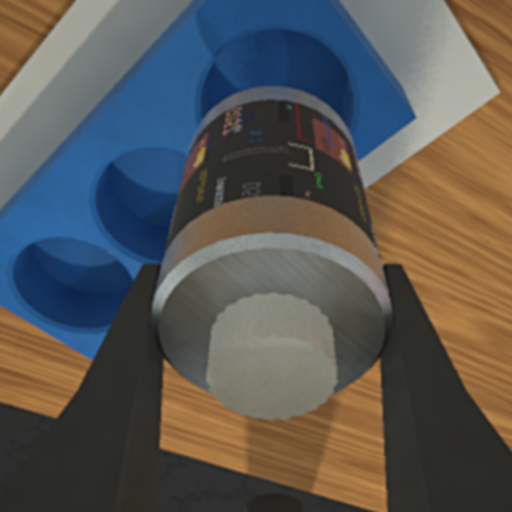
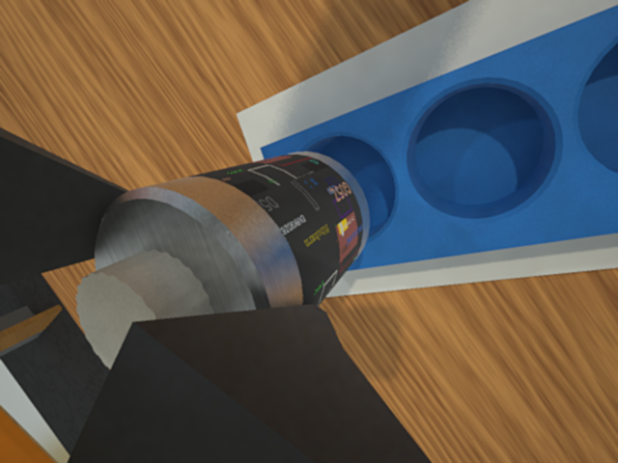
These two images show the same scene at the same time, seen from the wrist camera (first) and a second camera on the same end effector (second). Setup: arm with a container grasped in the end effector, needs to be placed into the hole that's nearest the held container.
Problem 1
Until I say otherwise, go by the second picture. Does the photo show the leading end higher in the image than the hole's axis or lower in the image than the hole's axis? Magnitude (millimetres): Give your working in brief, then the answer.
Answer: Leading end at (309, 215), hole at (339, 192)
Gap along the axis ≈ 41.2 mm
Pushed straight in, it lands at (342, 194)
Its miss has a component of 1.3 px toward the bottom of the picture
Scale that way ≈ 1.85 px/mm
Offset = 1.3 / 1.85 = 0.7 mm
=> Lower, 0.7 mm
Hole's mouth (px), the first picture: (277, 113)
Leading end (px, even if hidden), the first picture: (272, 167)
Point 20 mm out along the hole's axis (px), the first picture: (277, 137)
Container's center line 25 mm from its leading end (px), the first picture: (272, 209)
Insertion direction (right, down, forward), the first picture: [0.00, -0.67, 0.74]
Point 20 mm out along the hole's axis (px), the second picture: (324, 201)
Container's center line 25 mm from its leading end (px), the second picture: (280, 233)
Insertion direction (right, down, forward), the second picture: [0.42, -0.31, 0.85]
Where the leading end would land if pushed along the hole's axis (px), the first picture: (272, 113)
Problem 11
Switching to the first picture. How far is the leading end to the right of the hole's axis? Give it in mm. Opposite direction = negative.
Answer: -1.9
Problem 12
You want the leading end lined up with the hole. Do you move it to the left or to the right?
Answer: Right
